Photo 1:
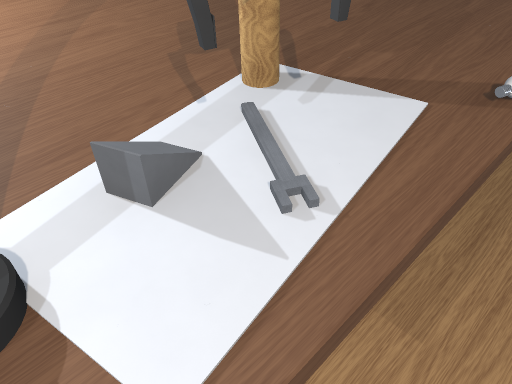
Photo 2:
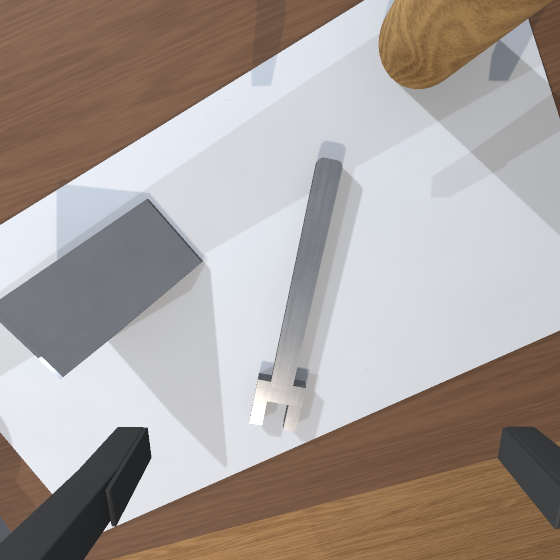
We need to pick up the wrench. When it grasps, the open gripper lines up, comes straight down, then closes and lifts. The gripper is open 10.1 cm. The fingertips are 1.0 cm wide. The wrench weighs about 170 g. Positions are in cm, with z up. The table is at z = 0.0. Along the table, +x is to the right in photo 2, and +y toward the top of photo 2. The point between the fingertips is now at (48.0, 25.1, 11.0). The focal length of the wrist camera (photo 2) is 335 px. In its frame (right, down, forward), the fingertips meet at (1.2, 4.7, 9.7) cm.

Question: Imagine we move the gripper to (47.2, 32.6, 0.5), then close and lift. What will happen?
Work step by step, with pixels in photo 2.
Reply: Open fingertips: (198, 186) and (384, 184)
Their height above the table: 0.5 cm
Way in: clear.
The fingers overlap it by 0.3 cm from their tips.
Width at the pads: 1.3 cm
Once gripped, the pads press on it head-on.
Weight: about 170 g
Center of mass: (296, 316), 7.7 cm horizontally from the middle of where it's gripped
The pads can hold that.
Answer: It's held firmly, and lifts cleanly.

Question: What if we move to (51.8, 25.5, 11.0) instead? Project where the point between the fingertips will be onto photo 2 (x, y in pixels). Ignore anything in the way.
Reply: (457, 432)
